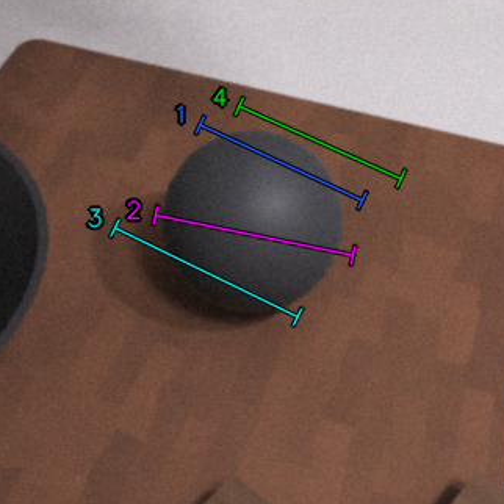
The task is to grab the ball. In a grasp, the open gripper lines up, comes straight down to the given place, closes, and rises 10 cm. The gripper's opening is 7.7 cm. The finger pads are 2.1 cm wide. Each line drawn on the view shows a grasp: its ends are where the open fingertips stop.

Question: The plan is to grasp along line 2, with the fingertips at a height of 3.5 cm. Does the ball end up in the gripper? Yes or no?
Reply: Yes
